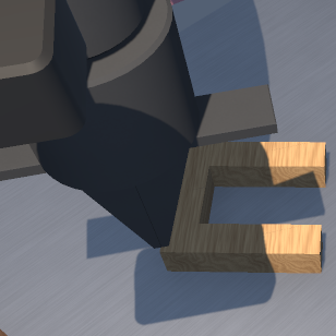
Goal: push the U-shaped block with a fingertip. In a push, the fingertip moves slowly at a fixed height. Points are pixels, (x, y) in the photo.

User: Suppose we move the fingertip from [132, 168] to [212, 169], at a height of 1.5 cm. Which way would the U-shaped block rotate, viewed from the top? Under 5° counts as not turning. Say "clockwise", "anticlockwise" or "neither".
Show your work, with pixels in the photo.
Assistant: In the photo, it goes mostly right.
The center of mass is at [238, 204]. Projected to the push's height, it's at [236, 199].
The push's line passes above the center of mass.
Pushing right, above the center of mass, turns it clockwise.
Answer: clockwise
